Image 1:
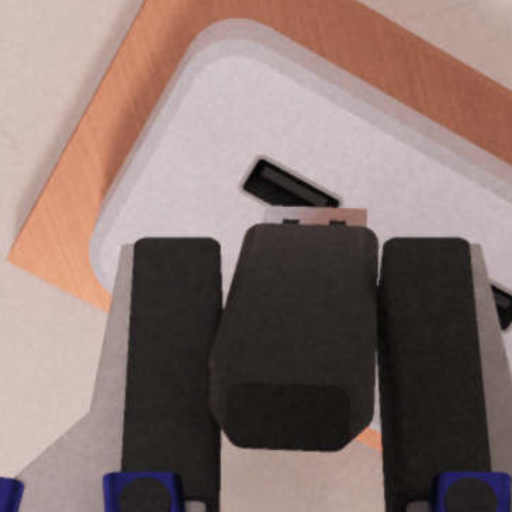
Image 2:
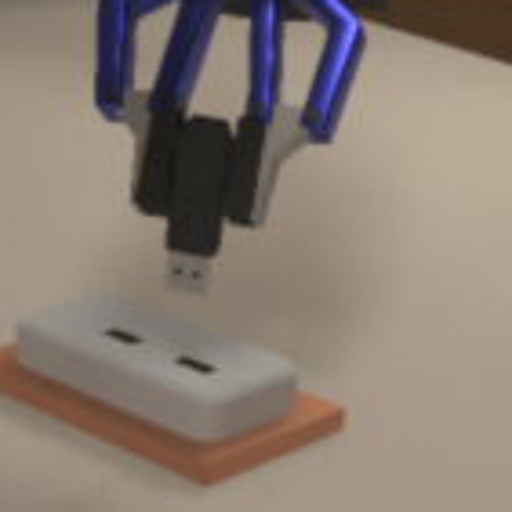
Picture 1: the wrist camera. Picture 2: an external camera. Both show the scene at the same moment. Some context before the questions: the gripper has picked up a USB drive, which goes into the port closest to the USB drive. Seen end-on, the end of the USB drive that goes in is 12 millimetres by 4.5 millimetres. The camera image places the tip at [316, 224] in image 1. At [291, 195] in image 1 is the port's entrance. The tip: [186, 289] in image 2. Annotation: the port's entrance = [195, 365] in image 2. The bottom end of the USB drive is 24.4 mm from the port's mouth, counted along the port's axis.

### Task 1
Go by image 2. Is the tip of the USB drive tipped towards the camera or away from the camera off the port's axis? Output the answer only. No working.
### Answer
away
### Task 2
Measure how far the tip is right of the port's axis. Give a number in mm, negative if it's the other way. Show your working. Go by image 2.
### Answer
Tip at [186, 289], port at [195, 365]
Gap along the axis ≈ 24.4 mm
Pushed straight in, it lands at [182, 370]
Its miss has a component of 12.8 px left
Scale that way ≈ 3.54 px/mm
Offset = 12.8 / 3.54 = 3.6 mm
So: -3.6
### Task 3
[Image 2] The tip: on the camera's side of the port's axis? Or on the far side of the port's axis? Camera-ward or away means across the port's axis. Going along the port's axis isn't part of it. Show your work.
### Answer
Image 2: tip at [186, 289], port at [195, 365]
Image 1: tip at [316, 224], port at [291, 195]
Let g be the gap along the axis, d the offset away from image 2's camera, and s the offset to the right in image 2
s ≈ -3.6 mm
In image 2 it looks 21.0 mm out along the axis: 0.93 g + 0.37 d = 21.0
In image 1 it looks 3.6 mm out along the axis: 0.35 g + 0.92 d + 0.17 s = 3.6
Solving: g = 24.5 mm, d = -4.7 mm
So: camera's side
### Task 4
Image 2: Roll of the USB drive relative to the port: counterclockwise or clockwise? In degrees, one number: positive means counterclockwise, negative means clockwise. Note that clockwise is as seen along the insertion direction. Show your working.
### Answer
Across its tip, its midline runs from [166, 285] to [207, 293]
Matched to the port, that would run from [171, 282] to [202, 296]
So it's rolled about 30° counterclockwise
So: +30
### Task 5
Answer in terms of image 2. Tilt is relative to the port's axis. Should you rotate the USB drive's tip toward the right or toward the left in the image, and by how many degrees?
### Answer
Toward the right, 4°
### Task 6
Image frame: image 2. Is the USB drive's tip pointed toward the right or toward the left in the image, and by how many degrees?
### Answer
Toward the left, 4°
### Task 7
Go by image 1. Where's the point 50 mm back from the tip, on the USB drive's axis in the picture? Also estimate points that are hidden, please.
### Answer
[287, 416]
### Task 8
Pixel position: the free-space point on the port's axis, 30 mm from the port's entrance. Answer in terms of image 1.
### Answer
[295, 285]
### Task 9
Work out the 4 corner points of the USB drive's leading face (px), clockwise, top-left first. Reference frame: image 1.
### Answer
[265, 205], [367, 208], [366, 244], [265, 241]
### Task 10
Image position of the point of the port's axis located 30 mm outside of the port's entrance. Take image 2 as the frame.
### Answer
[201, 265]
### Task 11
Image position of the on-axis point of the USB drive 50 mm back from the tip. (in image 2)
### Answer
[208, 120]
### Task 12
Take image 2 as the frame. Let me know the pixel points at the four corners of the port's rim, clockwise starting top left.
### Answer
[173, 361], [186, 357], [218, 369], [205, 374]
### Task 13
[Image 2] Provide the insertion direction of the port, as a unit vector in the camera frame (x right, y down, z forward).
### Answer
[-0.07, 0.97, 0.21]
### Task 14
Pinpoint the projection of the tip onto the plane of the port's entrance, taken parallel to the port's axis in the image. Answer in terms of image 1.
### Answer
[310, 158]
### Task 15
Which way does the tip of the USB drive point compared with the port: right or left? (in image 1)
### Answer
Right
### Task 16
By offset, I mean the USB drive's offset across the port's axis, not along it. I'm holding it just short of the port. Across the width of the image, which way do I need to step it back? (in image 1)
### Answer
To the left.
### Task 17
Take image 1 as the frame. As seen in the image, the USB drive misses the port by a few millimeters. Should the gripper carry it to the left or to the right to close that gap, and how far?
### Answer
To the left, 2.8 mm
